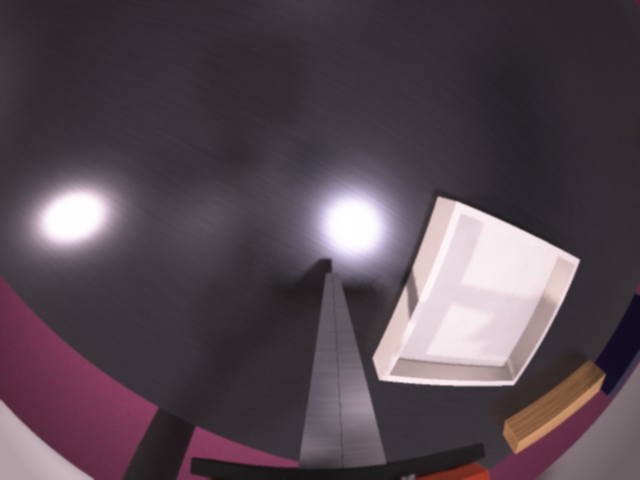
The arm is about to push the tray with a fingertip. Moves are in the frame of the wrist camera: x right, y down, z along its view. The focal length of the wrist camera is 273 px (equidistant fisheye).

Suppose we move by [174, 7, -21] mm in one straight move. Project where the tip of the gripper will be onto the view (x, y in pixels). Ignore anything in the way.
[602, 277]

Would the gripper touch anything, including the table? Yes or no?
Yes
